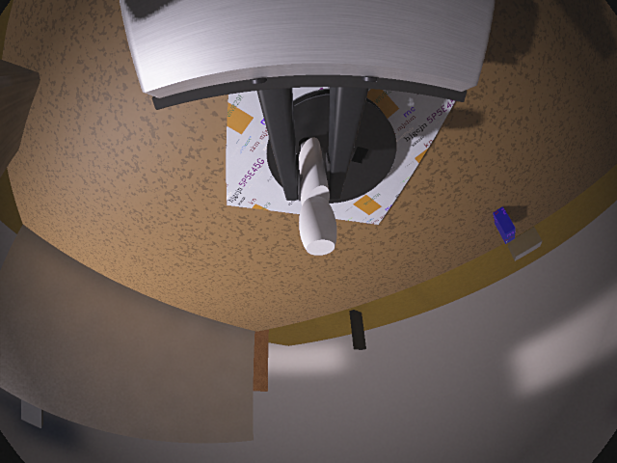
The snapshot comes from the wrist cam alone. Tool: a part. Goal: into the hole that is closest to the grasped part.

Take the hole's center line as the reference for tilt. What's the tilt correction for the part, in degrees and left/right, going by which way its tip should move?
1.7° right
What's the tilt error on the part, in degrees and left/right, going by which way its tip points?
1.7° left
